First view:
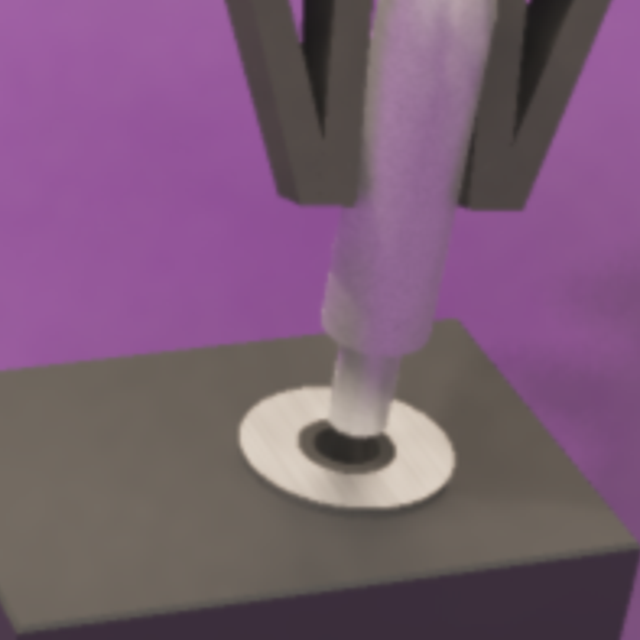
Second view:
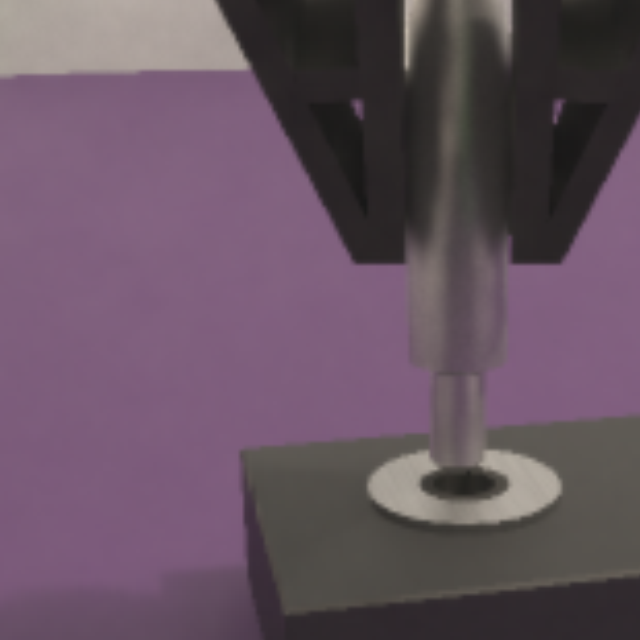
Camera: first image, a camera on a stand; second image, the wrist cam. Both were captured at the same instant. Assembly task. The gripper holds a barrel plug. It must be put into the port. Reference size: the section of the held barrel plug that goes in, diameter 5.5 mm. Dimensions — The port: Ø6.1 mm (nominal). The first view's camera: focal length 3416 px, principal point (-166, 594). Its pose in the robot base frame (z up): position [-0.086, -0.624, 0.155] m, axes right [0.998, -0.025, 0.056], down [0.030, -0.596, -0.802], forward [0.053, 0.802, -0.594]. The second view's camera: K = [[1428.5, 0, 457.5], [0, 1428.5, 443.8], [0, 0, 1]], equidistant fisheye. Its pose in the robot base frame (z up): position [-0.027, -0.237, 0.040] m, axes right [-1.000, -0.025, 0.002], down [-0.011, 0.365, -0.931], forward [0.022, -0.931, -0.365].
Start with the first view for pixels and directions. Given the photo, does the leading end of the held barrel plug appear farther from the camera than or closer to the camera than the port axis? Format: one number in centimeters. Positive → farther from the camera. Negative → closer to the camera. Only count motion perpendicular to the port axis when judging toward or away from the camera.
0.05
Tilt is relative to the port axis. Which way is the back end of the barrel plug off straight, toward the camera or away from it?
Toward the camera, by 2°.
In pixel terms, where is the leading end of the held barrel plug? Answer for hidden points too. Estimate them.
(356, 425)
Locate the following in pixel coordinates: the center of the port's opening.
(346, 446)
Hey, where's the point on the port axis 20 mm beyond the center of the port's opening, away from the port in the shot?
(379, 255)
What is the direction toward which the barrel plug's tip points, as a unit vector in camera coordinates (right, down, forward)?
[-0.06, 0.78, 0.63]
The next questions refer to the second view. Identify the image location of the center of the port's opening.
(464, 483)
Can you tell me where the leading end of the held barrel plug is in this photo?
(457, 465)
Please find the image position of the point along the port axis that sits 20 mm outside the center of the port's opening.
(465, 290)
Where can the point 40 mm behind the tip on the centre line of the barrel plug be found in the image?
(457, 58)
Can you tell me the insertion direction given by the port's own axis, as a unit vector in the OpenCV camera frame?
[0.00, 0.93, 0.37]
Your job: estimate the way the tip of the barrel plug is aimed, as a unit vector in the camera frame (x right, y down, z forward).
[0.00, 0.95, 0.33]
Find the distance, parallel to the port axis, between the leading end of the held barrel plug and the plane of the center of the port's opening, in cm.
0.21 cm
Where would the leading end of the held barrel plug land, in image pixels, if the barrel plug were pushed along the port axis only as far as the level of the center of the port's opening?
(457, 484)
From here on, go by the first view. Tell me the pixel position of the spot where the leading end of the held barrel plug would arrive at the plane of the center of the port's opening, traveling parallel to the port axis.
(353, 444)
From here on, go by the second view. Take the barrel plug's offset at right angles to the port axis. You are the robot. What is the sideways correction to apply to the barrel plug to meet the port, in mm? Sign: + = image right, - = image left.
+0.6 mm
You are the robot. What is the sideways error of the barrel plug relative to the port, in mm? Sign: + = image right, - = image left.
-0.6 mm
